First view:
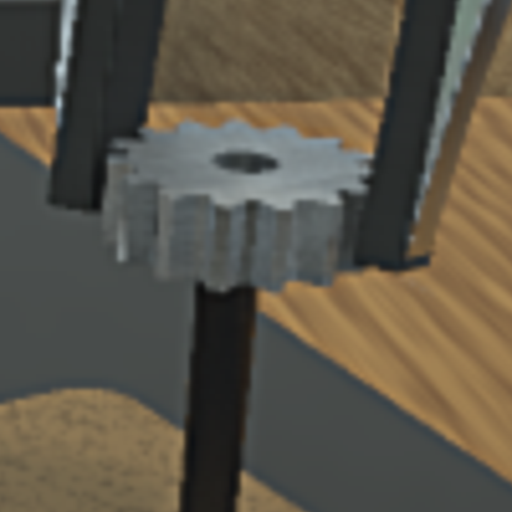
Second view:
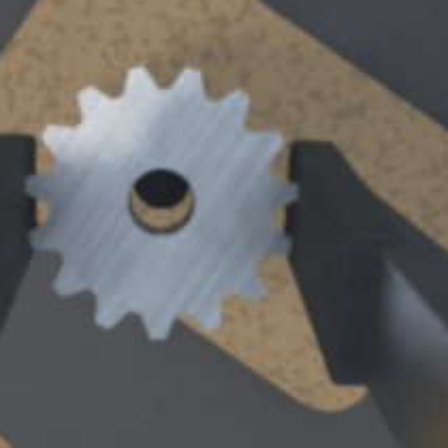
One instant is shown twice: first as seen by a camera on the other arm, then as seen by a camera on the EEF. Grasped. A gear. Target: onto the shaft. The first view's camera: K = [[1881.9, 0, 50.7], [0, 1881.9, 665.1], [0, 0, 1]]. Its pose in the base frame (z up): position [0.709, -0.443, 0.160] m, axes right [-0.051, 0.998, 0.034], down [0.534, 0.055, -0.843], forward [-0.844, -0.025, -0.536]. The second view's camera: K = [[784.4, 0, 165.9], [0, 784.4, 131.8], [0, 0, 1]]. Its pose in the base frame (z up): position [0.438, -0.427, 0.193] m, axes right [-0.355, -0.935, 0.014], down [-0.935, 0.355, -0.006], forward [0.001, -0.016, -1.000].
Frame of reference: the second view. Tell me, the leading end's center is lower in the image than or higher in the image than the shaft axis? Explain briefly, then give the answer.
Leading end at (161, 196), shaft at (161, 180)
Gap along the axis ≈ 0.4 mm
Pushed straight on, it lands at (161, 196)
Its miss has a component of 15.6 px toward the bottom of the picture
Scale that way ≈ 5.9 px/mm
Offset = 15.6 / 5.9 = 2.6 mm
So: Lower

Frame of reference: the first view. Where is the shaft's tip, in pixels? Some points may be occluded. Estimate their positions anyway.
(230, 249)

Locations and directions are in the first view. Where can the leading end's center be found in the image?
(237, 242)

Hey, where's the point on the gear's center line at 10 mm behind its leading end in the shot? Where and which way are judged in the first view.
(243, 178)

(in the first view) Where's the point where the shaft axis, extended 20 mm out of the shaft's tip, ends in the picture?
(242, 119)

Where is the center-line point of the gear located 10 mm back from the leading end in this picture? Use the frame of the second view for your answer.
(161, 201)

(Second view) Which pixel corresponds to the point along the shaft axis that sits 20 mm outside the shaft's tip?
(162, 188)

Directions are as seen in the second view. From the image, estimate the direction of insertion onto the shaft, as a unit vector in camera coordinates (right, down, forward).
[-0.01, 0.01, 1.00]

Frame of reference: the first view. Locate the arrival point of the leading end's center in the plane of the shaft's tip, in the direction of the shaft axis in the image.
(236, 244)
